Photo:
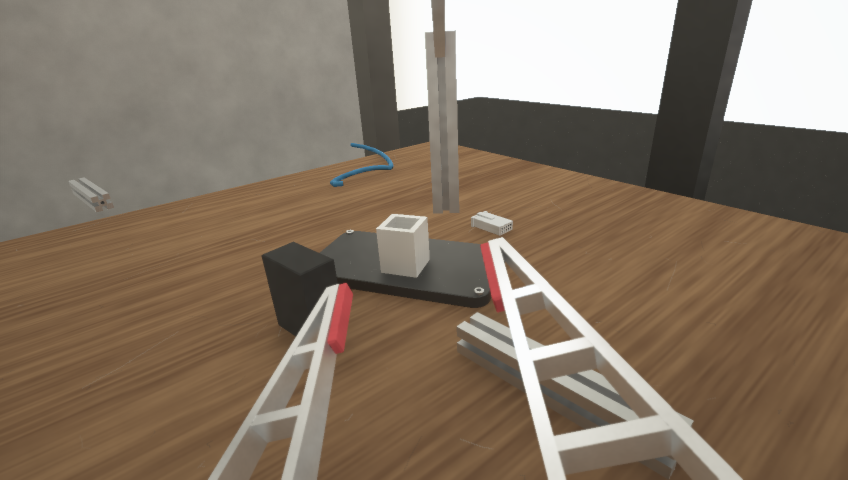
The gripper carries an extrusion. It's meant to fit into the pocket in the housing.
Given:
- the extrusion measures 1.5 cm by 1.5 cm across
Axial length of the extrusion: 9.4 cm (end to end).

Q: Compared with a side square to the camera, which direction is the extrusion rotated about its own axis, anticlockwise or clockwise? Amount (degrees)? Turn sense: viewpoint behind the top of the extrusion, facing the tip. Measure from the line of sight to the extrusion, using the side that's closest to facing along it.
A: Clockwise, 1°

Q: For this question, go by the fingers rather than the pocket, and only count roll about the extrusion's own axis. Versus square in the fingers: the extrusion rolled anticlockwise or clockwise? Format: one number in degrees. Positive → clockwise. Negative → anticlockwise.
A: 0

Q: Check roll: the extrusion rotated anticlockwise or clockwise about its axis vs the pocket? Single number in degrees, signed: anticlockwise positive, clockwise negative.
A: 17

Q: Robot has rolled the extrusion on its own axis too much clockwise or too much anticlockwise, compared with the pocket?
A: anticlockwise

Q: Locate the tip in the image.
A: (446, 208)

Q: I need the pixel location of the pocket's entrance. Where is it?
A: (402, 222)

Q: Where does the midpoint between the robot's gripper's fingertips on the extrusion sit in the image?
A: (440, 55)

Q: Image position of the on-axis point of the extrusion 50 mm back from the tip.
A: (443, 122)

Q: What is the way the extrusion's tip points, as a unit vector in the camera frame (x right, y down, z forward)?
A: [0.05, 0.90, 0.43]

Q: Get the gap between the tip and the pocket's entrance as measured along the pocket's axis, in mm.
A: 7.3 mm

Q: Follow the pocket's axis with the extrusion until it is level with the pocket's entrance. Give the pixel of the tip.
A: (446, 219)
